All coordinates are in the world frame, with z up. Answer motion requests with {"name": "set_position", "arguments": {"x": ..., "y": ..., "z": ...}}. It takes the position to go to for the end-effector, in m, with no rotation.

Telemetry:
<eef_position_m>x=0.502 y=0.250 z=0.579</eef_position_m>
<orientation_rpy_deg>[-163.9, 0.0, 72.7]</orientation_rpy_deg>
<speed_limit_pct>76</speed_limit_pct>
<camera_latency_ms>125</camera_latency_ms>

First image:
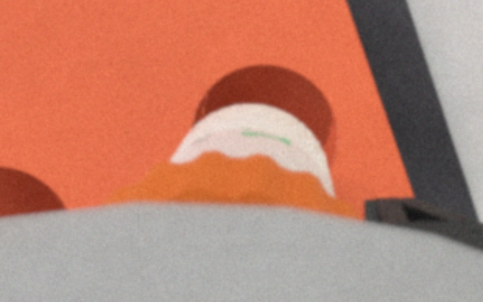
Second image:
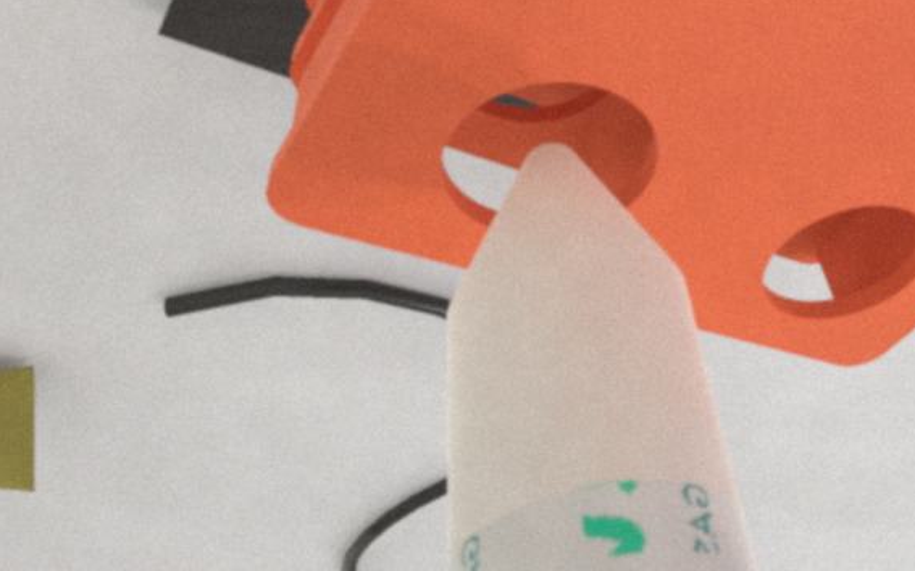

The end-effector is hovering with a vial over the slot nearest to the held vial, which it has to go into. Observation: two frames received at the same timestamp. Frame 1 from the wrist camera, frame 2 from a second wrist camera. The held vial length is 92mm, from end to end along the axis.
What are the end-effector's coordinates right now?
x=0.502 y=0.250 z=0.579

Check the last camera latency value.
125 ms
